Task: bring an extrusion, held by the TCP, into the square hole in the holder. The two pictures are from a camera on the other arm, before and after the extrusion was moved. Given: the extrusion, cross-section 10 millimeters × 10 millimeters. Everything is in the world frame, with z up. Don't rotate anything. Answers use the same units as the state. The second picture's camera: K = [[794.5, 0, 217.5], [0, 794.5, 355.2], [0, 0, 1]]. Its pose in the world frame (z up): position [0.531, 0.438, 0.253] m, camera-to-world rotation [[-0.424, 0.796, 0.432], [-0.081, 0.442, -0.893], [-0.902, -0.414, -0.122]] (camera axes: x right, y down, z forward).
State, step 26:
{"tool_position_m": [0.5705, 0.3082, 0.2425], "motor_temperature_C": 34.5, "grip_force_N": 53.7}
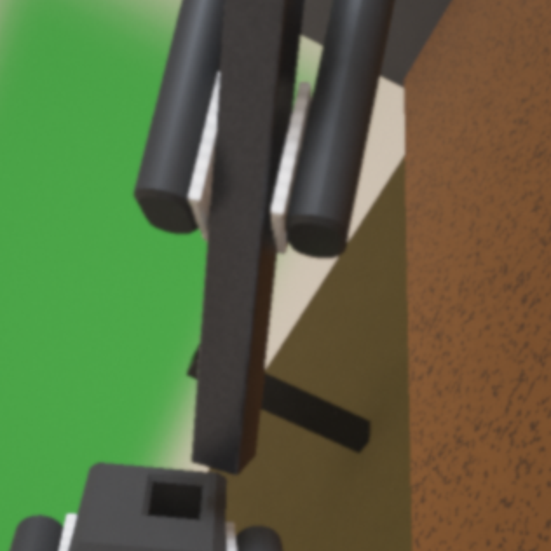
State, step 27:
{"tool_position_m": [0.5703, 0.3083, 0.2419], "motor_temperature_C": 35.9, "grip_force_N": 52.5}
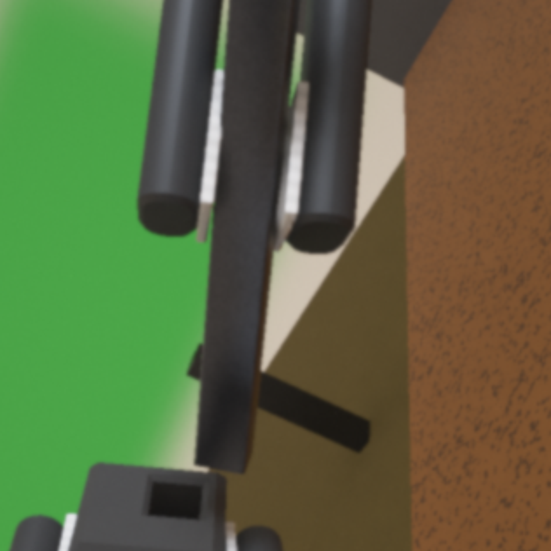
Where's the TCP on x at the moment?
0.5703

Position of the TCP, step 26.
[0.5705, 0.3082, 0.2425]
